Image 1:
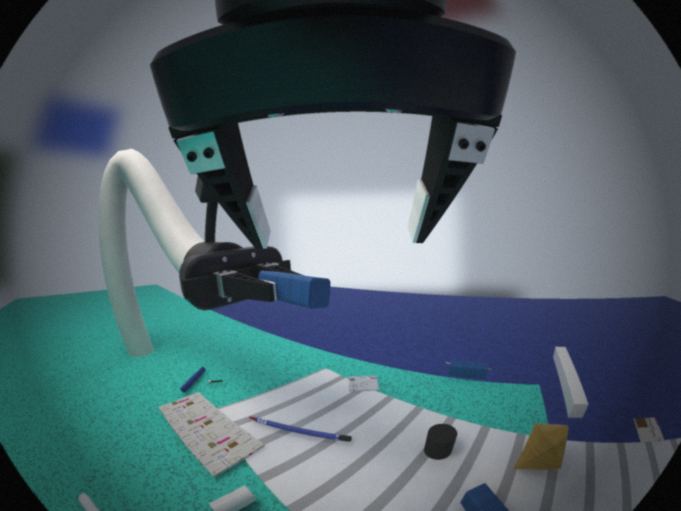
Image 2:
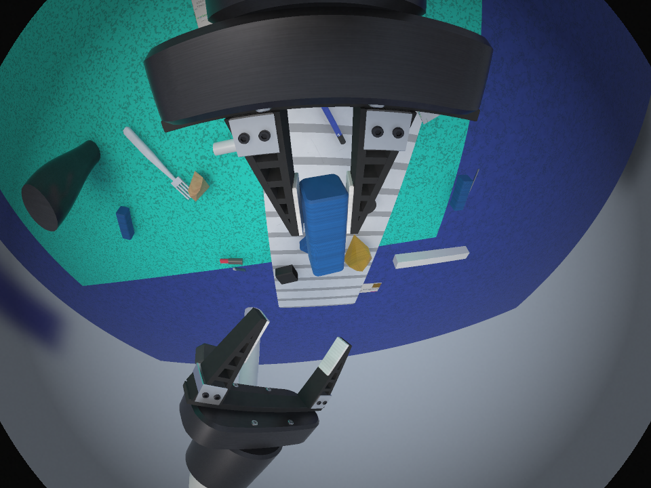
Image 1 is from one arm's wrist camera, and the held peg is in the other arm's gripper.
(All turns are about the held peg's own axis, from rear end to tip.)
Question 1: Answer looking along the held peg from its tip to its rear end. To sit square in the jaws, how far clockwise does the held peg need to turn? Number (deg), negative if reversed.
-13
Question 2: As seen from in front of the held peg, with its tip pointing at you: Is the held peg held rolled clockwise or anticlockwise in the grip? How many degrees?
Clockwise, 13°
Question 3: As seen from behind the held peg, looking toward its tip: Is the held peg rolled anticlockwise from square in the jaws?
Yes
